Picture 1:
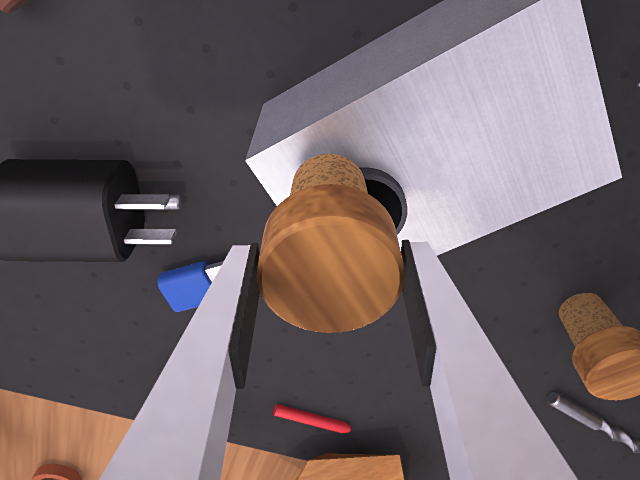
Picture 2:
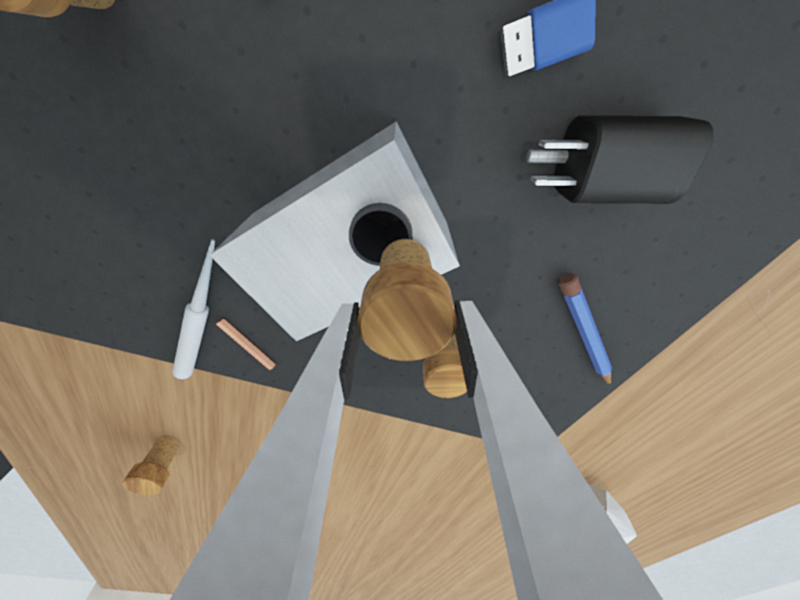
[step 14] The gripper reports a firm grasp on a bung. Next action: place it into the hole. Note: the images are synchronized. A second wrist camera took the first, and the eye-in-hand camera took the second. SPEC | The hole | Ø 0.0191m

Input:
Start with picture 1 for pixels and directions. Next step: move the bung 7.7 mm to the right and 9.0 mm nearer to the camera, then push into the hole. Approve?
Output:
Not yet. That move goes the wrong way. Move the bung 7.7 mm to the right and 9.0 mm further from the camera. Then guide it straight in.
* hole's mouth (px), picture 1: (363, 214)
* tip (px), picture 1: (328, 187)
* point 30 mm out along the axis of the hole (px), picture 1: (373, 293)
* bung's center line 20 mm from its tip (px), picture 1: (329, 234)
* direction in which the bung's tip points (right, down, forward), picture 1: [0.01, -0.56, 0.83]
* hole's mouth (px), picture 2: (380, 238)
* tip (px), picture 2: (405, 261)
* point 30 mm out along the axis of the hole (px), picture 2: (374, 287)
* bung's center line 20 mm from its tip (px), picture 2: (406, 294)
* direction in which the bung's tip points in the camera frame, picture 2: [0.00, -0.58, 0.81]
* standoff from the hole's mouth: 1.6 mm
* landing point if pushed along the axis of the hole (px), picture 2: (405, 259)
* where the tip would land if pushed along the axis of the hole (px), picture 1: (328, 184)
